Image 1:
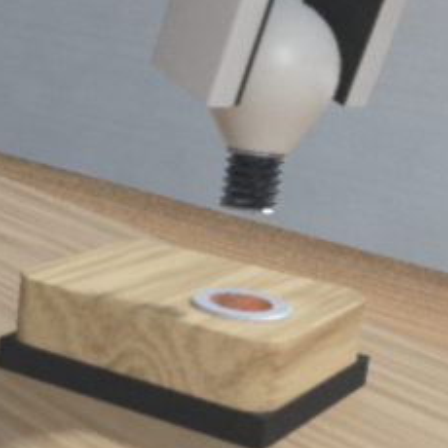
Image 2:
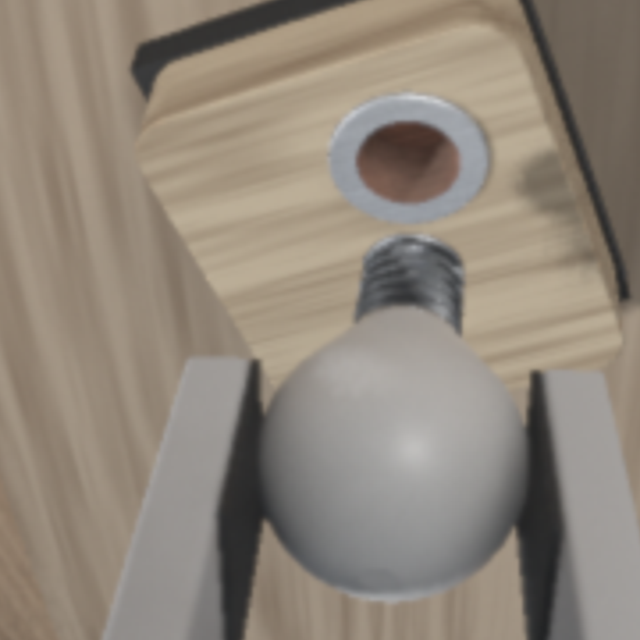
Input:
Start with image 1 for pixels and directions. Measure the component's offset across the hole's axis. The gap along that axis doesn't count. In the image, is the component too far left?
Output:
Yes
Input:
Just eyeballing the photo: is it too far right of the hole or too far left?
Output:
It's too far left.
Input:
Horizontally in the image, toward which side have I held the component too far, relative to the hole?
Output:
The left.
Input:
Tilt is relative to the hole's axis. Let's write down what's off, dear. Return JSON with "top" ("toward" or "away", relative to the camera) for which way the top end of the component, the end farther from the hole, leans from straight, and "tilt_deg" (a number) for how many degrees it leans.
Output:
{"top": "away", "tilt_deg": 5}
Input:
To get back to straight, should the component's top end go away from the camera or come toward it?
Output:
Toward
